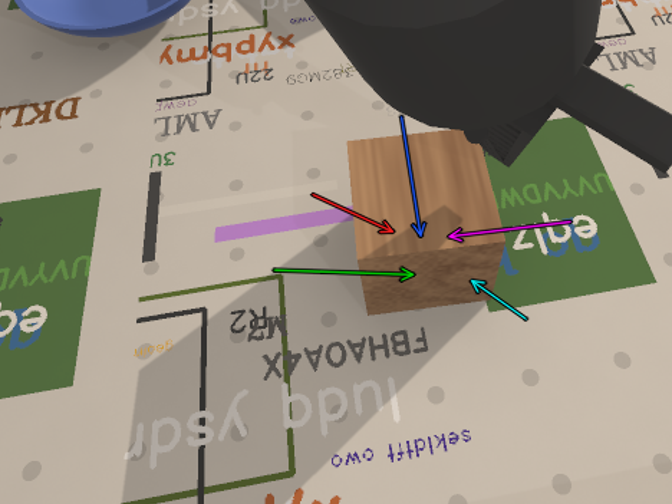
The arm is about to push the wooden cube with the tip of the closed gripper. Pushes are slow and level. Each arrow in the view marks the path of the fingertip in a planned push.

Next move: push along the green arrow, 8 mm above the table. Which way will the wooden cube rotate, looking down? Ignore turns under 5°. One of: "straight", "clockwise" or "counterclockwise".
counterclockwise

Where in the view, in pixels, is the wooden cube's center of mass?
(421, 223)

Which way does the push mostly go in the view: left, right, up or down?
right
